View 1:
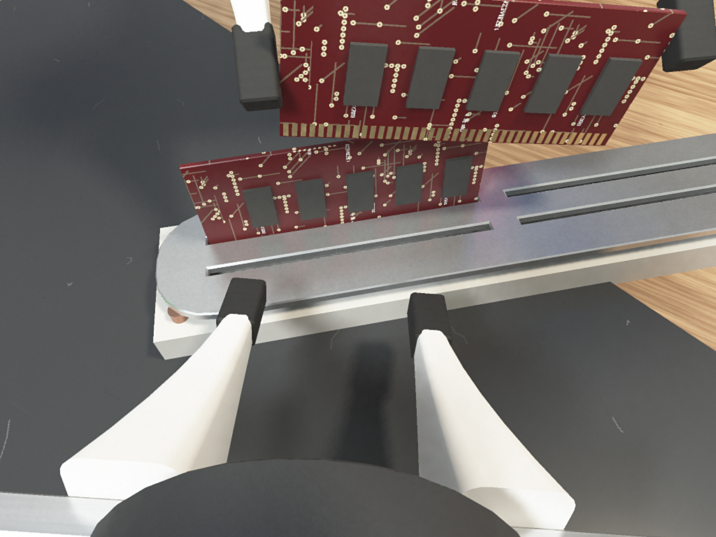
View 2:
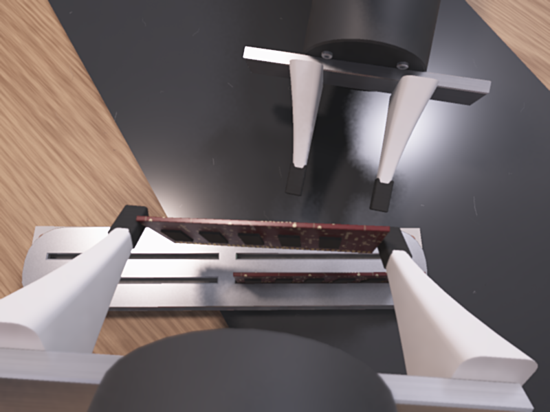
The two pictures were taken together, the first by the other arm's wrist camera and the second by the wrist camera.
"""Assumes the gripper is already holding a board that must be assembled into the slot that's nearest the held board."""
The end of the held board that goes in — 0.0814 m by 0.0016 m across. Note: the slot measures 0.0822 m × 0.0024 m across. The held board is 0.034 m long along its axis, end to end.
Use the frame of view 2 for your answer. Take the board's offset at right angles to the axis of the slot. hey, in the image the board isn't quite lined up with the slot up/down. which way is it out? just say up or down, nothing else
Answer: down
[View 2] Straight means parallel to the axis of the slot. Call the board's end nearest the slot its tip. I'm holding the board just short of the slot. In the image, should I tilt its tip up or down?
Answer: Up
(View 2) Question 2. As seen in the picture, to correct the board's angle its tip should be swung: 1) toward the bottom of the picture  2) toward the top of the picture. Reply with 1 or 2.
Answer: 2
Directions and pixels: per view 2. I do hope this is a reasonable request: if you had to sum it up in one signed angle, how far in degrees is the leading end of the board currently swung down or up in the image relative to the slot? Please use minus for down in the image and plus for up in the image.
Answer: -2°
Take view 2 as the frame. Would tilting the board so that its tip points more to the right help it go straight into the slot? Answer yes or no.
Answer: no
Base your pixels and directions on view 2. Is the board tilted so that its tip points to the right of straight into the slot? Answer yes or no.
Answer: yes
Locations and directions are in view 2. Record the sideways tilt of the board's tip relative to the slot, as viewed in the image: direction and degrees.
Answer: Right, 9°
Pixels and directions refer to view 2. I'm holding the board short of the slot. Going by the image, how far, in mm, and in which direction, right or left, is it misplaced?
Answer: 25.6 mm, left
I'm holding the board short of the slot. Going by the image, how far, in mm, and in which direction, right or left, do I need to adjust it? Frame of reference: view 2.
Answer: 25.6 mm, right
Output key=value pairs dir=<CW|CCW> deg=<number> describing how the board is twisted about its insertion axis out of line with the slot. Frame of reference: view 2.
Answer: dir=CW deg=4
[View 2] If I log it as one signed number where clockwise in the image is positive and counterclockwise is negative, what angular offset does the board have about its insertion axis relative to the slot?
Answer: 4°
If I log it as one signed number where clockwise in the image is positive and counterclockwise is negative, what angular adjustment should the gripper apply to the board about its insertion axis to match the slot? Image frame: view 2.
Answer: -4°
